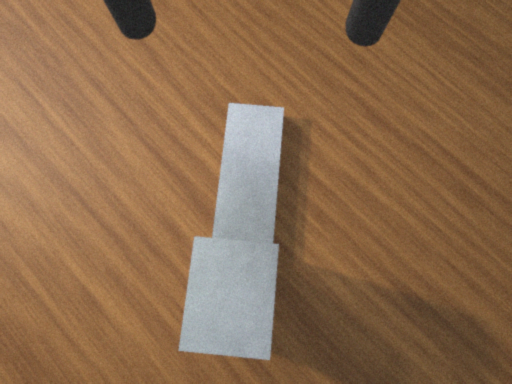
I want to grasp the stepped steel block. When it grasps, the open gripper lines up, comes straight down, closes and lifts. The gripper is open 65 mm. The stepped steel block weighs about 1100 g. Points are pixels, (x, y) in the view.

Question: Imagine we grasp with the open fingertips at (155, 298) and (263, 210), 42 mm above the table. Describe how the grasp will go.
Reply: It slips out as the fingers close.
